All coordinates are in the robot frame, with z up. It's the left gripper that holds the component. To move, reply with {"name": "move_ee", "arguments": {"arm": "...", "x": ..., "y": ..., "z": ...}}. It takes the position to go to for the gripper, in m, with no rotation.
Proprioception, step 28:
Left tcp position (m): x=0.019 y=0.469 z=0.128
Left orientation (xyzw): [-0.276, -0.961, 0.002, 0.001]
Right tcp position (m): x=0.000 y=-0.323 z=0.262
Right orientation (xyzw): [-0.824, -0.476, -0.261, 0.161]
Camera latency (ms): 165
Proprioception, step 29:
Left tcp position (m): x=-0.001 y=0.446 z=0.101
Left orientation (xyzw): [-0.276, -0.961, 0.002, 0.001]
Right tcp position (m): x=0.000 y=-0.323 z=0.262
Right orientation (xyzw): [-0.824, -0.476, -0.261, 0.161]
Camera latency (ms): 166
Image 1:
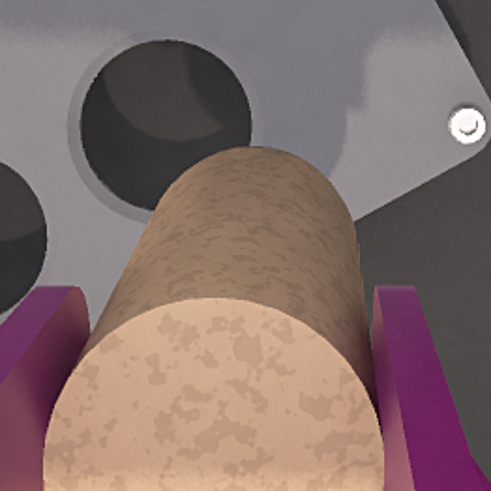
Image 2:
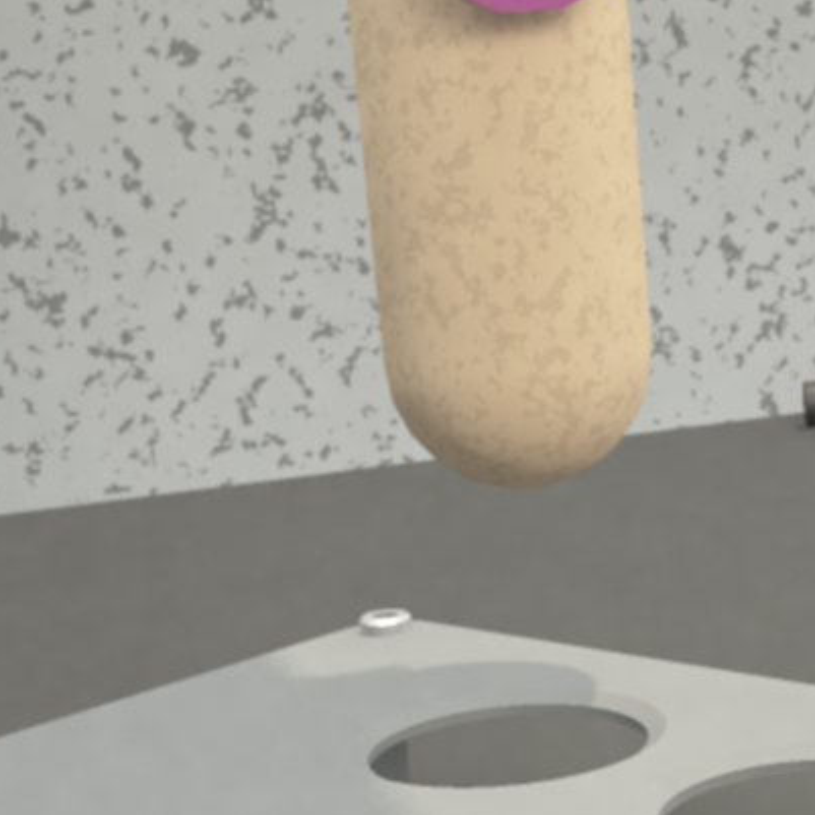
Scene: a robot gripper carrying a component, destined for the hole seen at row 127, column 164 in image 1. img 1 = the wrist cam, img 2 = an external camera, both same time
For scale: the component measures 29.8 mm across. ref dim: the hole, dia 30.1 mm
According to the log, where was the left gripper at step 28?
x=0.019 y=0.469 z=0.128
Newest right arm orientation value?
[-0.824, -0.476, -0.261, 0.161]
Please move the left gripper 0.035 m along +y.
{"name": "move_ee", "arguments": {"arm": "left", "x": -0.001, "y": 0.481, "z": 0.101}}
